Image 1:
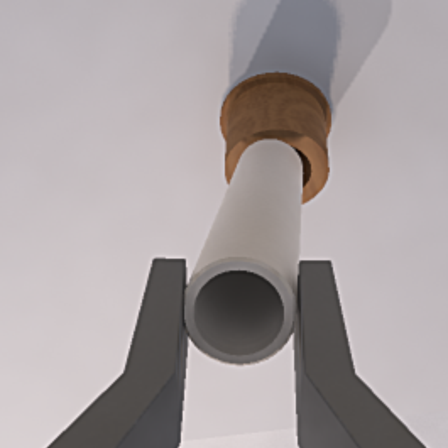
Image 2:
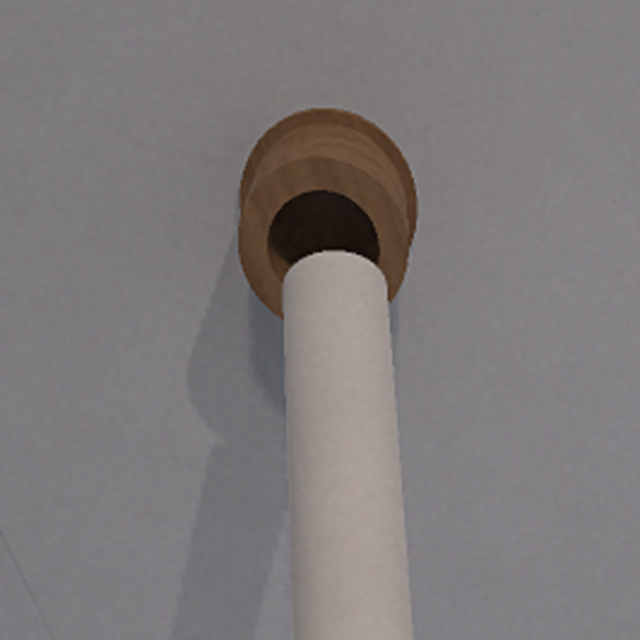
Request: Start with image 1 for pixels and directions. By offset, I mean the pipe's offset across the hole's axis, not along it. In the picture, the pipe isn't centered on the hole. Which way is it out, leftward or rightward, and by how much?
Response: Leftward, 1.9 mm

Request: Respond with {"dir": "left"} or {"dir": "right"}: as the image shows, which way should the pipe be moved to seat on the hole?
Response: {"dir": "right"}

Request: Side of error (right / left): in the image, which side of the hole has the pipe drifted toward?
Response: Left

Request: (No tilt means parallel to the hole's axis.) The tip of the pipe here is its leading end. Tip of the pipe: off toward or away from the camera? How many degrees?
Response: Away, 28°

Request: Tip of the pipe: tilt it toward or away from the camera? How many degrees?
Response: Toward, 28°

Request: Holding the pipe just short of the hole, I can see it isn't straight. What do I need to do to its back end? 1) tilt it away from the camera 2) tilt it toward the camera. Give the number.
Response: 1

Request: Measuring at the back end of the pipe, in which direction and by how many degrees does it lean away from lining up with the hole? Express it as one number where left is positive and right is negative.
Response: +3°

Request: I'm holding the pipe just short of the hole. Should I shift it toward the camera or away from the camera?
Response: I should shift it away from the camera.
